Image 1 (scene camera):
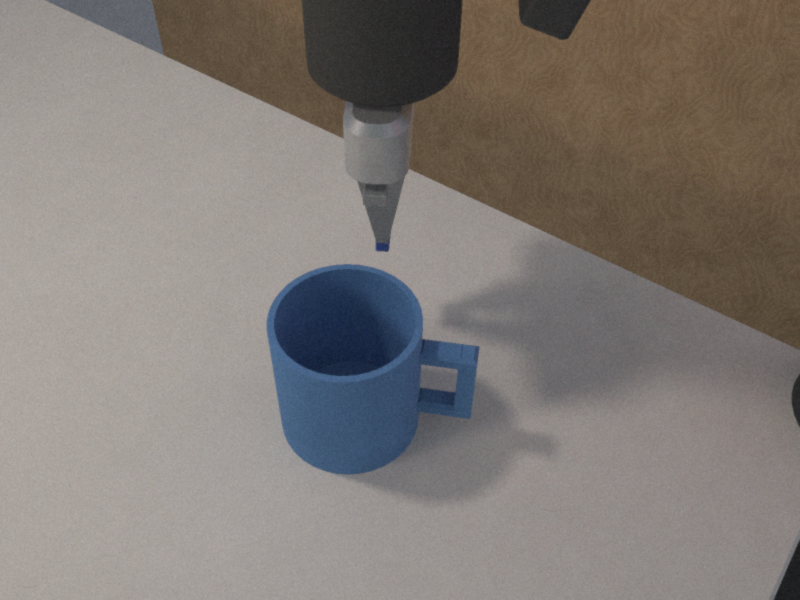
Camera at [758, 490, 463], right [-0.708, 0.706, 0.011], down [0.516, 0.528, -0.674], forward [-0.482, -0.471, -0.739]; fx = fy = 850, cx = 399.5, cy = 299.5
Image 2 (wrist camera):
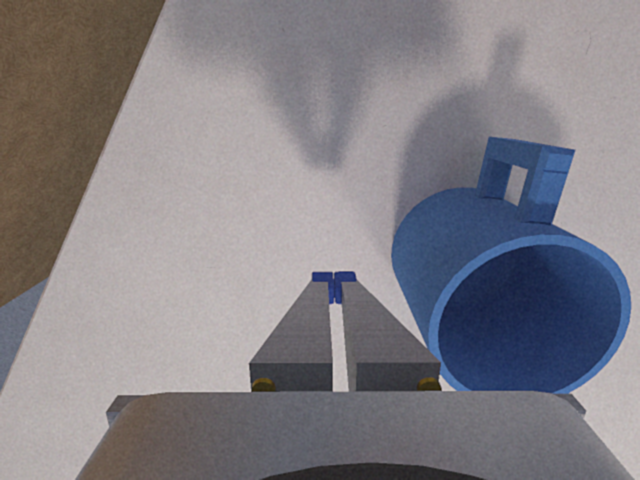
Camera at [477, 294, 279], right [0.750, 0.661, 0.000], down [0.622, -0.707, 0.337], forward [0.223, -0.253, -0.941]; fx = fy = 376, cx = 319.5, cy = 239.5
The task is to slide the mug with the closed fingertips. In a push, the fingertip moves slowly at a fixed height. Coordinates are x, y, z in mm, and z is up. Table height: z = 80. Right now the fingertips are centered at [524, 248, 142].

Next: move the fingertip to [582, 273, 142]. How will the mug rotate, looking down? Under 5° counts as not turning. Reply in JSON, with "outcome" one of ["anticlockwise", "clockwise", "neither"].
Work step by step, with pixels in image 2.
The push goes from [333, 279] to [474, 320].
In image 2, it goes mostly right.
The center of mass is at [482, 265]. Projected to the push's height, it's at [511, 293].
The push's line passes below the center of mass.
Pushing right, below the center of mass, turns it counterclockwise.
Answer: {"outcome": "anticlockwise"}

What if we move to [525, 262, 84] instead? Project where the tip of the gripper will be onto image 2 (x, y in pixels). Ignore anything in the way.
[348, 215]

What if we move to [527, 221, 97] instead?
[298, 280]

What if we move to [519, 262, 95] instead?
[340, 213]

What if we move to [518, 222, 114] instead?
[286, 283]
